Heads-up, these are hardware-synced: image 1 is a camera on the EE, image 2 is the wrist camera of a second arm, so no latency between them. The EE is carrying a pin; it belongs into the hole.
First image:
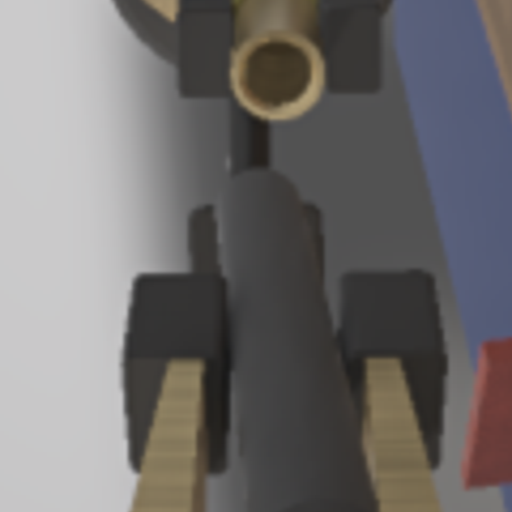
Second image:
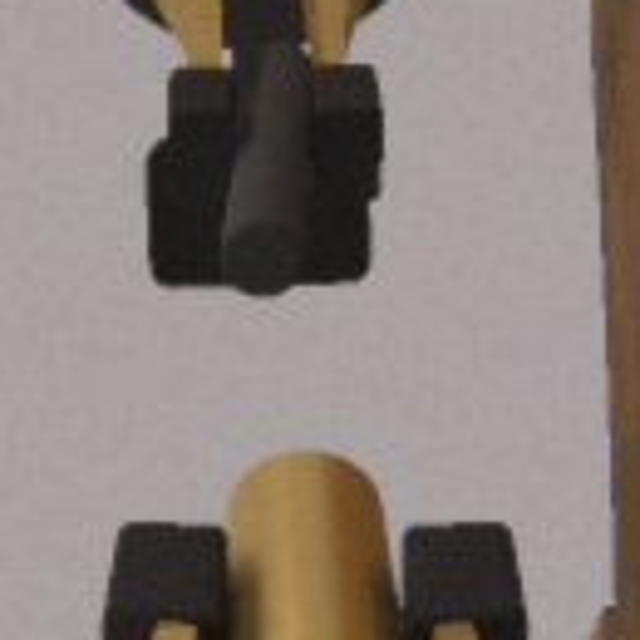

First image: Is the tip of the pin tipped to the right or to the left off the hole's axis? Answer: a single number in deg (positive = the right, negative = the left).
-4
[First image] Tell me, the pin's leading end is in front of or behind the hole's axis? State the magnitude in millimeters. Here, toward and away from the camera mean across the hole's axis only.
0.2 mm behind
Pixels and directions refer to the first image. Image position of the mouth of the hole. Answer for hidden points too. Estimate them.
(278, 74)
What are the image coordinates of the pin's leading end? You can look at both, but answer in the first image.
(258, 206)
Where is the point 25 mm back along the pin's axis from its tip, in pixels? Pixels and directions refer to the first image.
(271, 281)
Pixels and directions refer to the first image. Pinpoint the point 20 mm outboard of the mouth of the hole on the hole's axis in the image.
(278, 108)
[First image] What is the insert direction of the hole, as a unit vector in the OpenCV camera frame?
[0.03, -0.26, 0.97]
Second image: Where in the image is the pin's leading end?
(261, 262)
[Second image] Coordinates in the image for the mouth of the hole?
(304, 517)
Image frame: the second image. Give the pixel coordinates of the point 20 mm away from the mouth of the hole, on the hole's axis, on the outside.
(295, 423)
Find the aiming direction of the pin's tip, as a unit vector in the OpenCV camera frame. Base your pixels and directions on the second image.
[-0.02, 0.42, -0.91]
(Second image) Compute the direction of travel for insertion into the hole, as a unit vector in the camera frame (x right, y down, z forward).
[0.06, 0.41, -0.91]
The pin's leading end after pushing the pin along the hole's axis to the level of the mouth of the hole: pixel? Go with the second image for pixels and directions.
(278, 517)
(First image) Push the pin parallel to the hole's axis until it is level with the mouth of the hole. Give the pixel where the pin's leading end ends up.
(262, 75)
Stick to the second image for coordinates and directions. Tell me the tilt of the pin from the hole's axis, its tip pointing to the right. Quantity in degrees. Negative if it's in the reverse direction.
-4
